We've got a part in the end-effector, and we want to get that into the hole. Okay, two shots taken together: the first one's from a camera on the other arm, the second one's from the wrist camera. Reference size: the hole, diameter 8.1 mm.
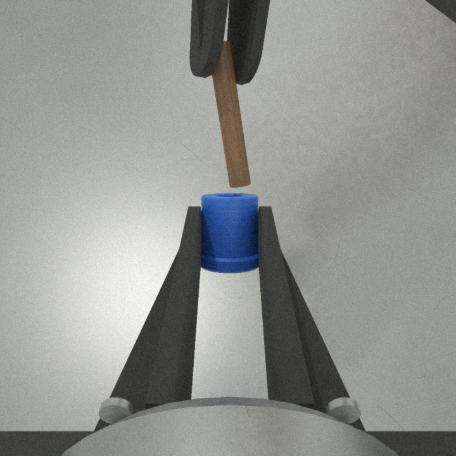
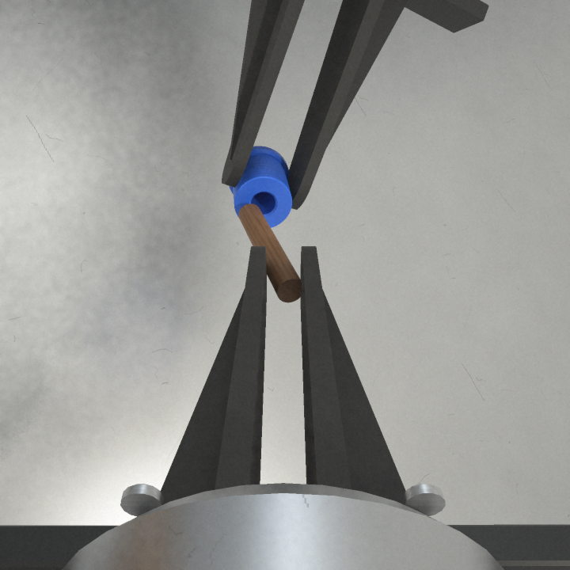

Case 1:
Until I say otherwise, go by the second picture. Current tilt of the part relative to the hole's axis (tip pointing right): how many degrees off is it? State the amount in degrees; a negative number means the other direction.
-10
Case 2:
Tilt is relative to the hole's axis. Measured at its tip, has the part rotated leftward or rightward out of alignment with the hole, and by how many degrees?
Leftward, 10°
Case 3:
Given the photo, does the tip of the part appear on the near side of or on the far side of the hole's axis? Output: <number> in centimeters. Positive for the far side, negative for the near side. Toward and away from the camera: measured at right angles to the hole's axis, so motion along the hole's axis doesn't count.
0.1
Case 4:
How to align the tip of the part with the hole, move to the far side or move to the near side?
near side
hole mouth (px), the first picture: [229, 195]
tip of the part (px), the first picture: [240, 185]
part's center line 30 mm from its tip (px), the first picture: [226, 94]
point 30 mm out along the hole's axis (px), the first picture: [229, 102]
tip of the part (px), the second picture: [249, 214]
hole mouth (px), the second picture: [263, 204]
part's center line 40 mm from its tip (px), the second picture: [284, 279]
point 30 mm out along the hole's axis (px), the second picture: [271, 251]
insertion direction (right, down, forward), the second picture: [-0.11, -0.57, 0.82]
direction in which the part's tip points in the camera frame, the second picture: [-0.29, -0.54, 0.79]
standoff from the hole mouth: 0.3 cm
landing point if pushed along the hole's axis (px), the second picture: [249, 209]
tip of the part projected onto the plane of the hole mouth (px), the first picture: [240, 194]
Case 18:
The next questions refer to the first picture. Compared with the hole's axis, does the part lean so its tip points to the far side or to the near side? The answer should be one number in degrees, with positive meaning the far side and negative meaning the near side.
5
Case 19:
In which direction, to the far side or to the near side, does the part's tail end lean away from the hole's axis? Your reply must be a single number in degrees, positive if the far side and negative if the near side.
-5
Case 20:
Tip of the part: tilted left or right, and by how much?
Right by 9°
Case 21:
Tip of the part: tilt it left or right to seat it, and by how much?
Left by 9°
